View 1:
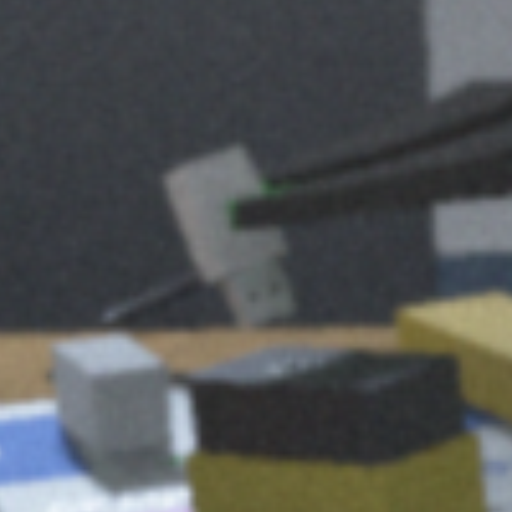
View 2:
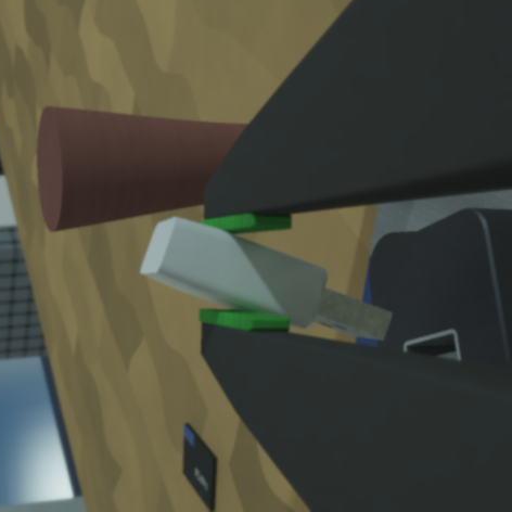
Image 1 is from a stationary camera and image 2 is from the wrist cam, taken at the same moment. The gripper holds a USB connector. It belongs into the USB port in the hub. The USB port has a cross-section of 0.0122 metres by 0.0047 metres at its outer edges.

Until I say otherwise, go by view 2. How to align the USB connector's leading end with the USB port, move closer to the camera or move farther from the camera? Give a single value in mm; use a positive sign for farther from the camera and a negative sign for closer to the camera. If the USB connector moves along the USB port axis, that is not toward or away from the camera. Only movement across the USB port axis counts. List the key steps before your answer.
View 2: tip at [371, 324], USB port at [431, 354]
View 1: tip at [269, 321], USB port at [293, 365]
Let g be the gap along the axis, d the offset away from view 2's camera, and s the offset downward in view 2
s ≈ -4.5 mm
In view 2 it looks 8.3 mm out along the axis: 0.82 g + 0.57 d + 0.01 s = 8.3
In view 1 it looks 9.7 mm out along the axis: 0.98 g - 0.12 d - 0.15 s = 9.7
Solving: g = 9.4 mm, d = 1.2 mm
Answer: -1.2
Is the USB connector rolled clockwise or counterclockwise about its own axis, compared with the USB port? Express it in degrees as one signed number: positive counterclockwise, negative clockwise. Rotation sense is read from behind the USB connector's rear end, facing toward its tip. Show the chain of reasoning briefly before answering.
Across its tip, its midline runs from [366, 338] to [375, 311]
Matched to the USB port, that would run from [368, 338] to [374, 311]
So it's rolled about 15° clockwise
Answer: -15
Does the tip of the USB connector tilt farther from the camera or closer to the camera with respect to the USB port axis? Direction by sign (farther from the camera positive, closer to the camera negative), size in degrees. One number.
-5
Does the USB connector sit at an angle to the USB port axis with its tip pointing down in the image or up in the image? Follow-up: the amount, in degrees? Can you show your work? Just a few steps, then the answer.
Tip at [371, 324]
30 mm back along its center line: [192, 259]
If it were straight, that would be at [187, 322]
The difference has a component of 64.2 px up in the image
At about 6.58 px/mm, that's 64.2 / 6.58 = 9.8 mm
Its rear end leans asin(9.8 / 30) = 19° that way, so its tip points down in the image
Answer: Down, 19 degrees
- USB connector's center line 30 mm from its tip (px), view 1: [213, 187]
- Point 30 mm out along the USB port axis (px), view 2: [249, 353]
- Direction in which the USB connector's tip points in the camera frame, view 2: [0.94, 0.34, 0.05]
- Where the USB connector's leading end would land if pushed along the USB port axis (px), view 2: [425, 325]
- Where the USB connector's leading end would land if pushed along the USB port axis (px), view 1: [275, 364]
